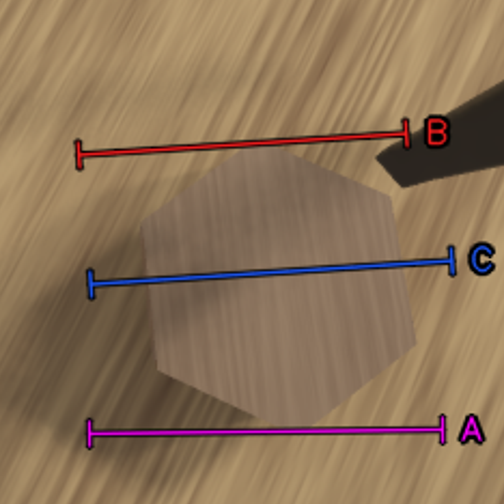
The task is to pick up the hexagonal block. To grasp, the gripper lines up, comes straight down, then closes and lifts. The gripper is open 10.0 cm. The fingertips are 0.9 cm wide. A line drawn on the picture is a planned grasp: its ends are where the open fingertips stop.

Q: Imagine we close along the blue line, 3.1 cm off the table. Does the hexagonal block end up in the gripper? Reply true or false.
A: true
